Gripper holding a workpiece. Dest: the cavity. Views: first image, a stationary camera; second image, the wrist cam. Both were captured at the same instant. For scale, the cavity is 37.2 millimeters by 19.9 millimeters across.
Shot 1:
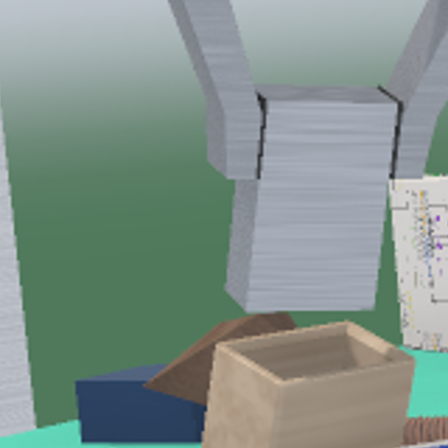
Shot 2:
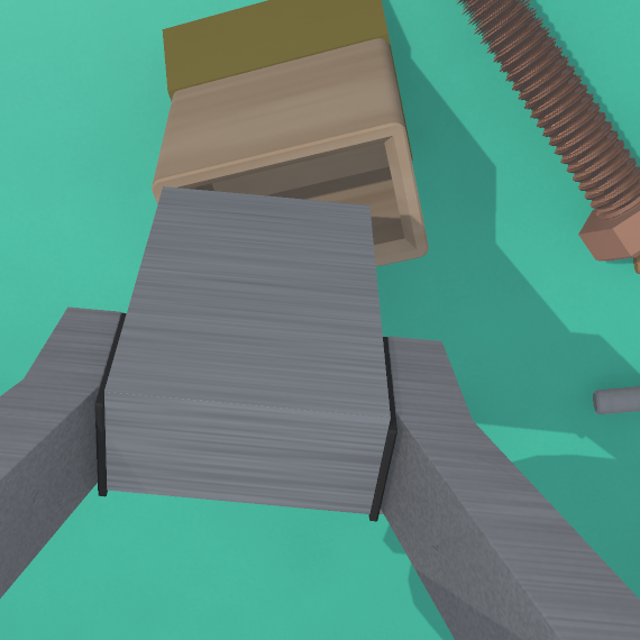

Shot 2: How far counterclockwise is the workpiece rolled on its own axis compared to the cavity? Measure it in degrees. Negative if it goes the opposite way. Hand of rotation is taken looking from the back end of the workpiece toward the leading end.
-20

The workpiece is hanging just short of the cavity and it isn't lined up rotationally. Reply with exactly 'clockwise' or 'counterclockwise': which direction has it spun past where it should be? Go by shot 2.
clockwise

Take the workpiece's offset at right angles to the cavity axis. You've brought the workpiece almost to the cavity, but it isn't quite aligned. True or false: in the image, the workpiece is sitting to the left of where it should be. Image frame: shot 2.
True

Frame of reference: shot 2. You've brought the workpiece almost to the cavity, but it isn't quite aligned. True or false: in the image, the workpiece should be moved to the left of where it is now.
False

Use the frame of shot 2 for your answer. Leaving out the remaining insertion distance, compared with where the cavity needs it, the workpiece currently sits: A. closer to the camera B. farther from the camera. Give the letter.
A

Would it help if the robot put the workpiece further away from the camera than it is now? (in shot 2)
Yes

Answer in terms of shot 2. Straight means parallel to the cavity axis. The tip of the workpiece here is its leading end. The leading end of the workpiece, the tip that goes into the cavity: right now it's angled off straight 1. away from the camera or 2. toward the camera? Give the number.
1

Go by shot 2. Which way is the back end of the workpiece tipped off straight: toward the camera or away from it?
The back end is tipped toward the camera.

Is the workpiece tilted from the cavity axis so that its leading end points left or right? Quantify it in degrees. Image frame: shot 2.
1° right
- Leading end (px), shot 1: (299, 300)
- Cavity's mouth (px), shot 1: (317, 351)
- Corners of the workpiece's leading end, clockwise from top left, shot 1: (225, 290), (350, 288), (373, 309), (246, 312)
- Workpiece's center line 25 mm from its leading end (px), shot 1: (309, 203)
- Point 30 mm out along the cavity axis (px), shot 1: (334, 238)
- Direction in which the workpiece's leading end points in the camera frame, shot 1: [-0.12, 0.93, 0.36]
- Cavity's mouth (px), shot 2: (292, 220)
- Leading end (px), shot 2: (262, 239)
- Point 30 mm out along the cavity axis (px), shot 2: (292, 323)
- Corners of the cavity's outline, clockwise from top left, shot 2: (176, 196), (385, 147), (405, 243), (210, 285)
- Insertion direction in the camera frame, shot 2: [0.04, -0.64, 0.77]
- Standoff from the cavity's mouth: 12.3 mm
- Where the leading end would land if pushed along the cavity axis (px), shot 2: (264, 201)
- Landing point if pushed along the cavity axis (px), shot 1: (292, 345)

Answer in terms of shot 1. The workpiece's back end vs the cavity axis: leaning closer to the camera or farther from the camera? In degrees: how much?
2° farther

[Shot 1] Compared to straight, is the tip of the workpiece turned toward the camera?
Yes
